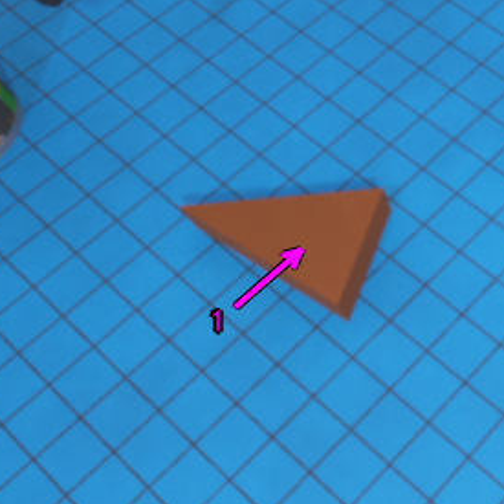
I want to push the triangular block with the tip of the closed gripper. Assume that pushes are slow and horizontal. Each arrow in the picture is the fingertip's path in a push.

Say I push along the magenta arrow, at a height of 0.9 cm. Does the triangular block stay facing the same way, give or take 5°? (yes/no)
yes
